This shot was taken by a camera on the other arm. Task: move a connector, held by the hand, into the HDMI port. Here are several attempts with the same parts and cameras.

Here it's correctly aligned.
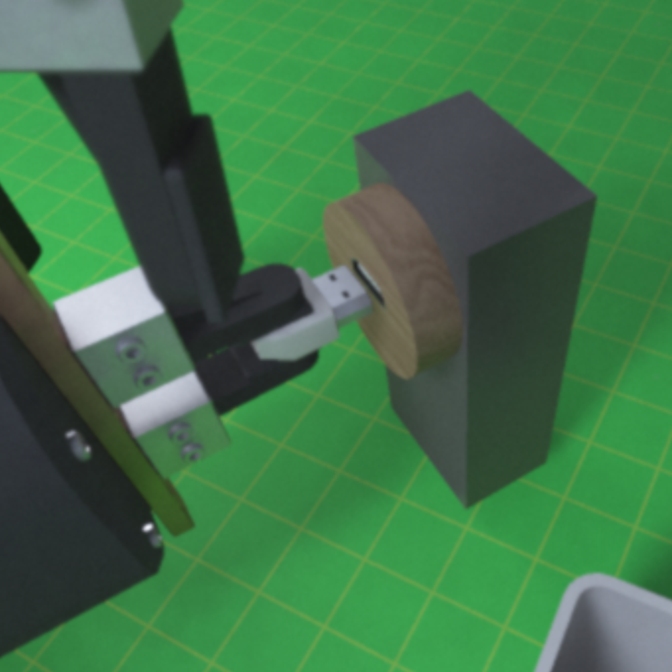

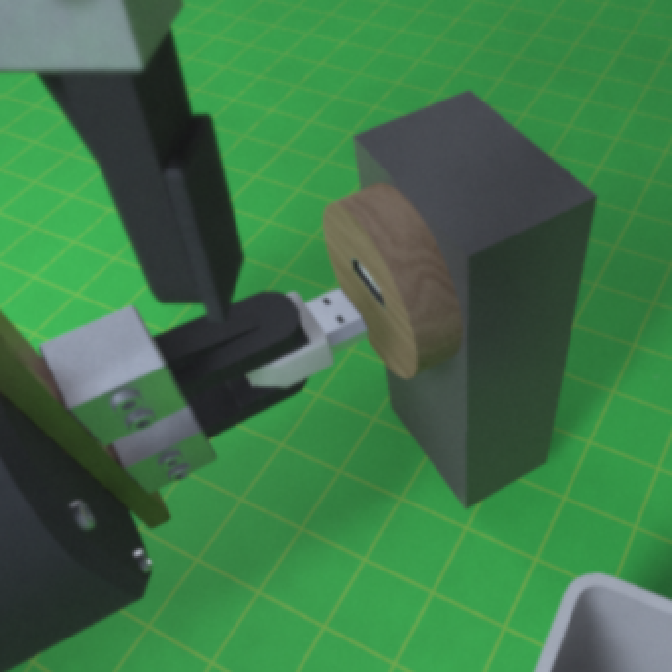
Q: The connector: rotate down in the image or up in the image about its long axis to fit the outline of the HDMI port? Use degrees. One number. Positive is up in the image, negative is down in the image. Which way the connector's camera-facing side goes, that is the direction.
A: 2
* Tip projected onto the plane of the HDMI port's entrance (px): (380, 296)
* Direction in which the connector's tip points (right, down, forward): [0.85, -0.45, 0.26]
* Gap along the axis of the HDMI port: 6.9 mm

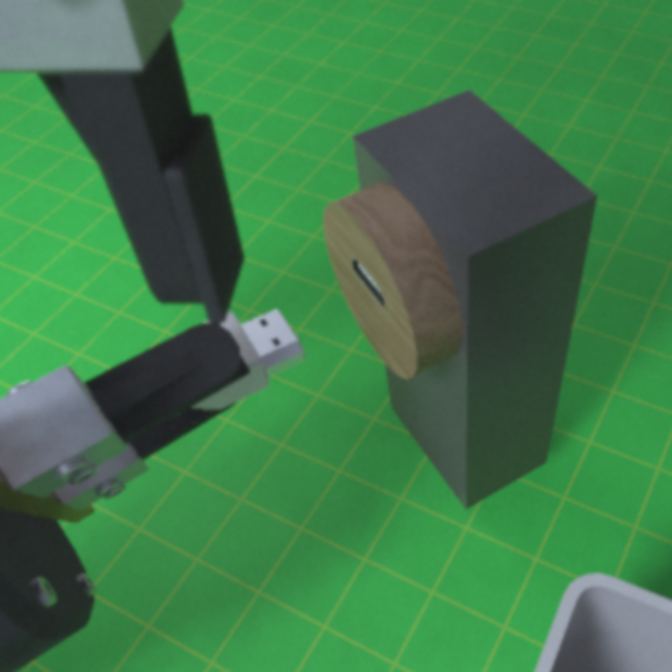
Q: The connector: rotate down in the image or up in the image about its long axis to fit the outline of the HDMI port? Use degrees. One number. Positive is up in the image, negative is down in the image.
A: 1
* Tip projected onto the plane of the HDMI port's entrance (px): (375, 291)
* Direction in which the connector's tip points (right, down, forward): [0.85, -0.43, 0.30]
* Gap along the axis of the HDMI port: 20.8 mm

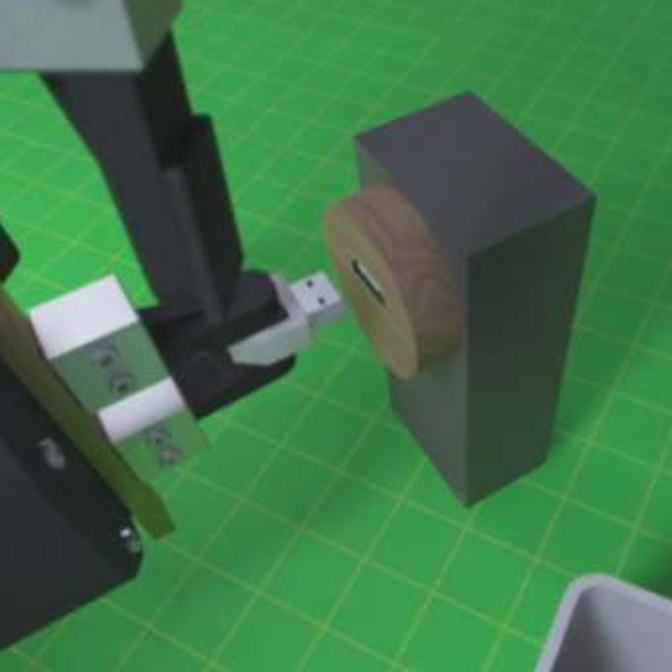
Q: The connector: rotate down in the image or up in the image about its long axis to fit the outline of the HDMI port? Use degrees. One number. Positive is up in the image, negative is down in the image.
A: 0
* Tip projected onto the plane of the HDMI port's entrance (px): (363, 279)
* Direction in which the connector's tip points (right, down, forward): [0.87, -0.43, 0.25]
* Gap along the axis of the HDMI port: 7.2 mm

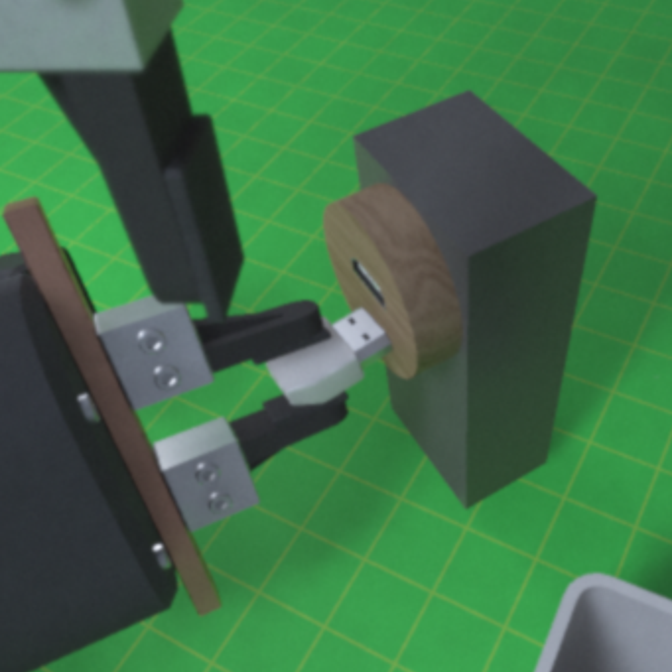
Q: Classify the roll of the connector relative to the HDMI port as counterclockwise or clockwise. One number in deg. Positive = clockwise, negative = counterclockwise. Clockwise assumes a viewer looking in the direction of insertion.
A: -1
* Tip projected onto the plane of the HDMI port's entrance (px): (378, 324)
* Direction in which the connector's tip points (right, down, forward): [0.81, -0.54, 0.23]
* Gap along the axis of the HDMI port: 0.7 mm

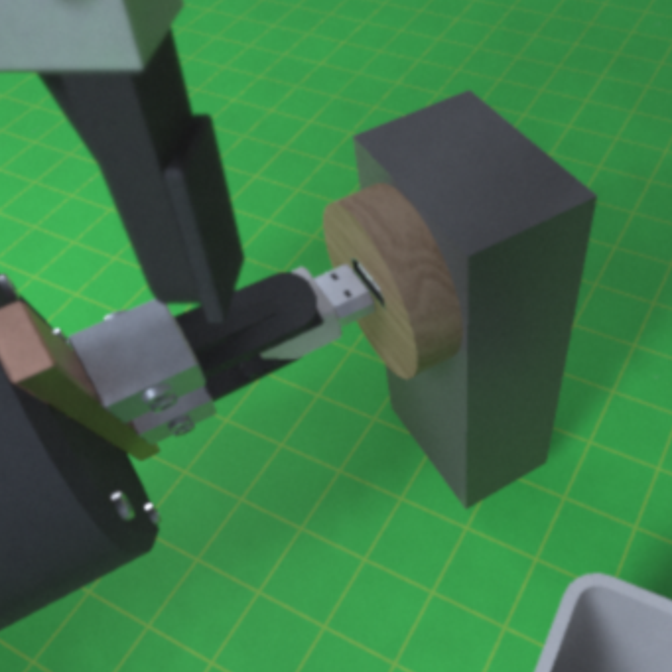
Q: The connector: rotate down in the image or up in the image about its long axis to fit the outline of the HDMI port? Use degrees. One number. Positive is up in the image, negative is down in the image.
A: 0
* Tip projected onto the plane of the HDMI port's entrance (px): (367, 280)
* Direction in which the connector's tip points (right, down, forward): [0.85, -0.45, 0.27]
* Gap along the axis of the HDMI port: 2.1 mm

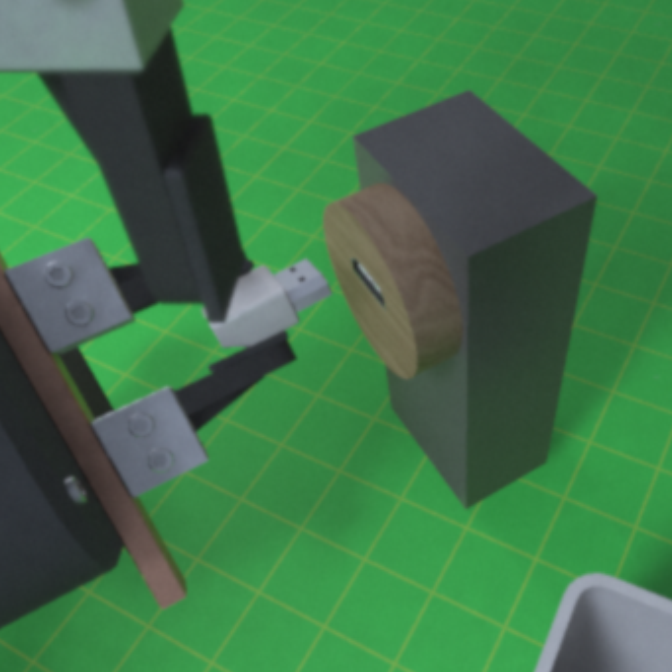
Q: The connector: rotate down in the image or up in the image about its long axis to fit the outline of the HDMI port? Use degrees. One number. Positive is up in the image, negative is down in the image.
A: -18
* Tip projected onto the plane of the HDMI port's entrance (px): (350, 259)
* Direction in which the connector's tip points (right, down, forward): [0.85, -0.49, 0.19]
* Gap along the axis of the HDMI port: 8.3 mm

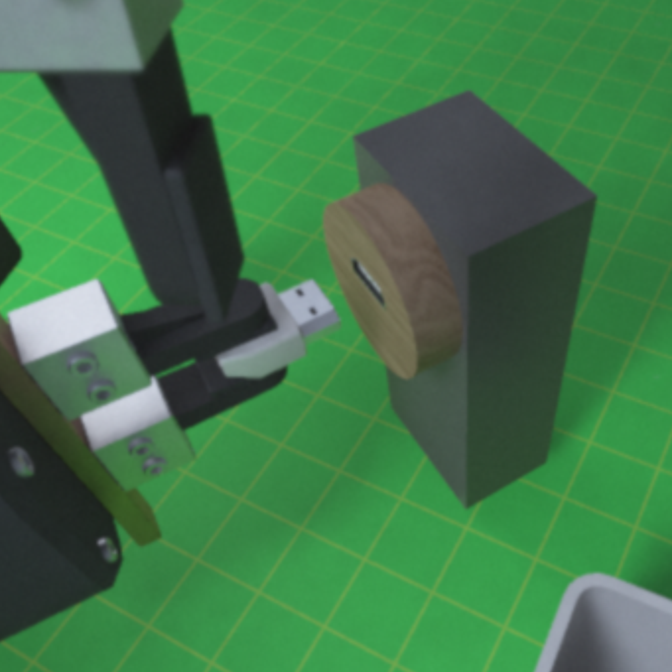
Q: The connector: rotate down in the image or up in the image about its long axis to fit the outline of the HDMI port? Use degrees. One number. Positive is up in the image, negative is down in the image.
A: 3
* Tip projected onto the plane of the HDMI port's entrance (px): (367, 281)
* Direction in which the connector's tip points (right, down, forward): [0.85, -0.46, 0.27]
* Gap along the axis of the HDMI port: 10.5 mm
